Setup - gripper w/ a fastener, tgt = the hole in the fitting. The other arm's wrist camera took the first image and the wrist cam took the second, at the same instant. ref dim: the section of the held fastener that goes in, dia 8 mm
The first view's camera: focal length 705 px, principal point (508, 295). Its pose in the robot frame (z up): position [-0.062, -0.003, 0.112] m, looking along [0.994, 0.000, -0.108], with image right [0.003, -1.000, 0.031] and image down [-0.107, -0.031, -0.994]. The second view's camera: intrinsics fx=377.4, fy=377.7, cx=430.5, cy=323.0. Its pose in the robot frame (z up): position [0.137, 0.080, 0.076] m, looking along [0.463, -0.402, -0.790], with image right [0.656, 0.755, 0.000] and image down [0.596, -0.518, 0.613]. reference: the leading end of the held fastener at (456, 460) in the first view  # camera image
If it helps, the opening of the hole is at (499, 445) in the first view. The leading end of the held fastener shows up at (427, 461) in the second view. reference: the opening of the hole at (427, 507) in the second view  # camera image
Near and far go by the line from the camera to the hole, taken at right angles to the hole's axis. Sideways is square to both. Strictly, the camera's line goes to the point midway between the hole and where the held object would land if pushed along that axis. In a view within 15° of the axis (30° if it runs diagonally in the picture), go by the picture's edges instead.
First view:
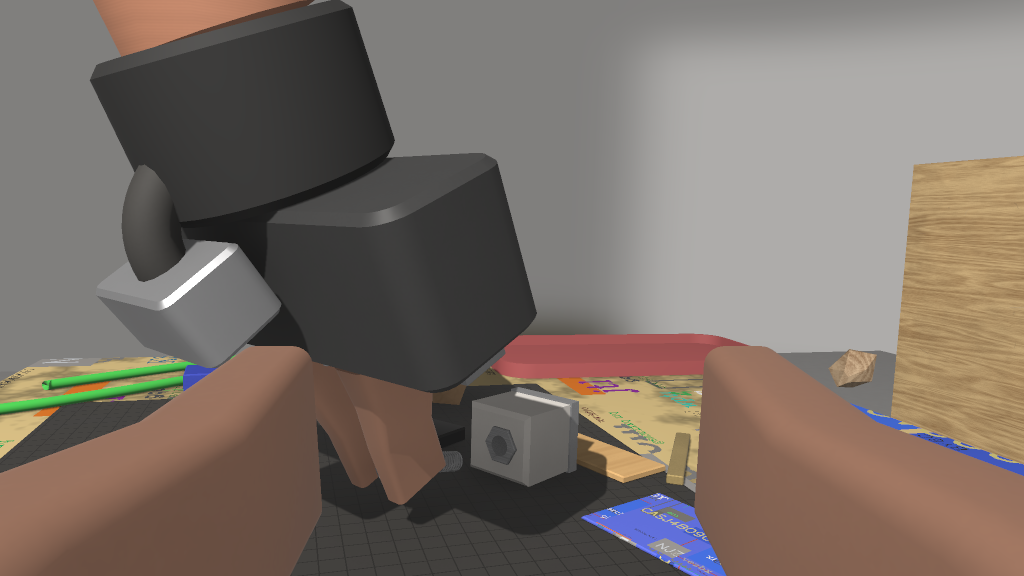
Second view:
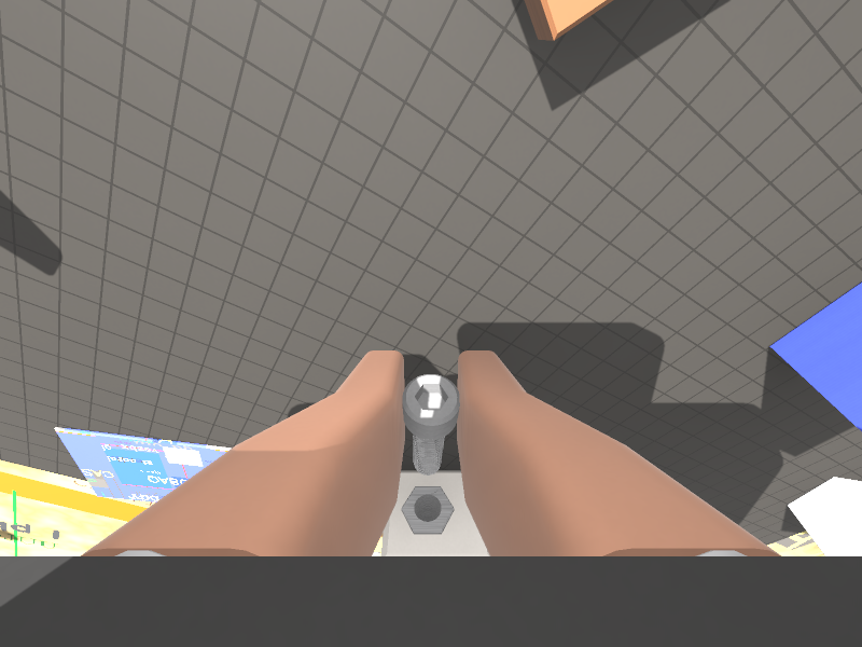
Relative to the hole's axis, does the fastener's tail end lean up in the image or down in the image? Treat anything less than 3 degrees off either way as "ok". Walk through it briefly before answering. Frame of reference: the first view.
Tip at (456, 460)
10 mm back along its center line: (437, 461)
If it were straight, that would be at (437, 467)
The difference has a component of 4.9 px up in the image
At about 2.63 px/mm, that's 4.9 / 2.63 = 1.9 mm
Its tail end leans asin(1.9 / 10) = 11° that way, so its tip points down in the image
=> Up
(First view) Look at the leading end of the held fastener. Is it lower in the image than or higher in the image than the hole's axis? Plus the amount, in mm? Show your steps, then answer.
Tip at (456, 460), hole at (499, 445)
Gap along the axis ≈ 25.7 mm
Pushed straight in, it lands at (499, 446)
Its miss has a component of 0.8 px down in the image
Scale that way ≈ 2.4 px/mm
Offset = 0.8 / 2.4 = 0.3 mm
=> 0.3 mm lower
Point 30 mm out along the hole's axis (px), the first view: (448, 462)
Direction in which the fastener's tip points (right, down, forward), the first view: [0.66, 0.13, 0.73]
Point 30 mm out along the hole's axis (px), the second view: (427, 454)
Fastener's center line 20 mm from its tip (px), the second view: (429, 430)
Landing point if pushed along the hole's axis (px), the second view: (427, 506)
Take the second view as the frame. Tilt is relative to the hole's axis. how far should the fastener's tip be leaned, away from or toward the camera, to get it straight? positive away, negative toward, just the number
-11°
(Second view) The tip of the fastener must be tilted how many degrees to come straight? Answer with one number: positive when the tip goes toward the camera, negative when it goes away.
+11°
